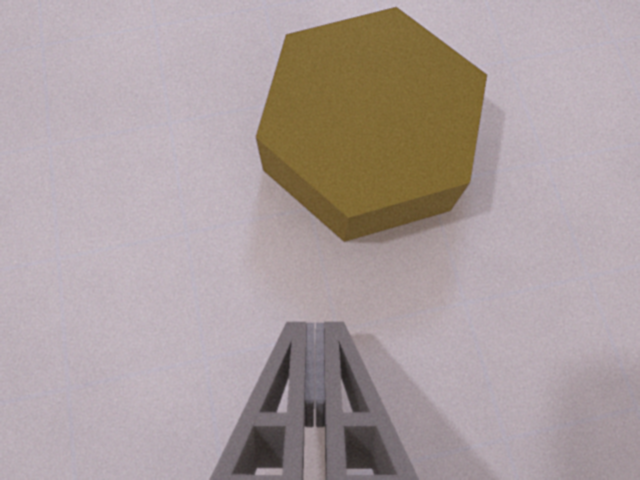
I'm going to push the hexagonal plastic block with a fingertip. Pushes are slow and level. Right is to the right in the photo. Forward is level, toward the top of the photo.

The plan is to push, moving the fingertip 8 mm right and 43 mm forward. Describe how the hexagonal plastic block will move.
It slides along with almost no turn.

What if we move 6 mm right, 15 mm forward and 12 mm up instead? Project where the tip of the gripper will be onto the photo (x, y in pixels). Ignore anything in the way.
[348, 241]
